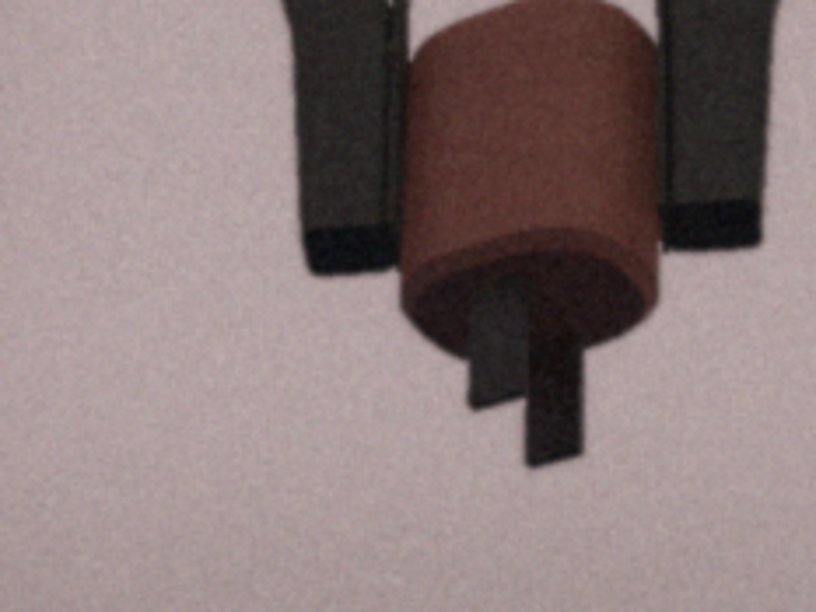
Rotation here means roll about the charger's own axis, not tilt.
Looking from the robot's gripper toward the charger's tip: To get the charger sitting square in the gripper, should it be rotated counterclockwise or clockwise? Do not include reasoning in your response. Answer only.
Counterclockwise

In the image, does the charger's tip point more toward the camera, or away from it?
Toward

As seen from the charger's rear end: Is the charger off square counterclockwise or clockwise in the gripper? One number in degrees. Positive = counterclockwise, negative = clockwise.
-23

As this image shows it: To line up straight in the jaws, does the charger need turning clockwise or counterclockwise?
Clockwise

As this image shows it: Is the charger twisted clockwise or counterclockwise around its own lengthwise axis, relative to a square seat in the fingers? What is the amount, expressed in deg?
Counterclockwise, 23 deg
